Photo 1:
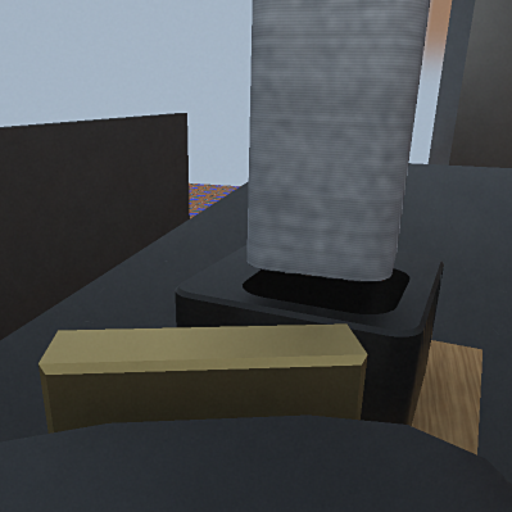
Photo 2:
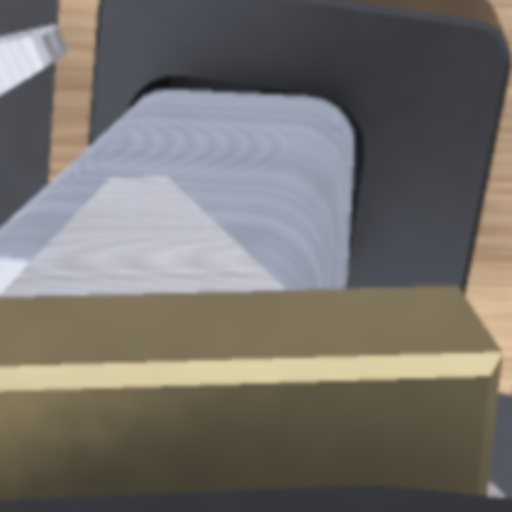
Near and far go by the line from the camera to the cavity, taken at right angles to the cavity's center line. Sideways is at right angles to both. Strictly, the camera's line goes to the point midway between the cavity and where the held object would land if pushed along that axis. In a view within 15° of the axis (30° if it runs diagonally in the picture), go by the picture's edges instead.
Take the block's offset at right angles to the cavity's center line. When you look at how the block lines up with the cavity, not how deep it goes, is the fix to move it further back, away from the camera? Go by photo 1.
No

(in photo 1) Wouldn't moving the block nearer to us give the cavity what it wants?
Yes

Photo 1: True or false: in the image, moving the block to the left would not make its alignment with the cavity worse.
False

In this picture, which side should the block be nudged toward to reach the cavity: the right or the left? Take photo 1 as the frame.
It should be nudged toward the right.
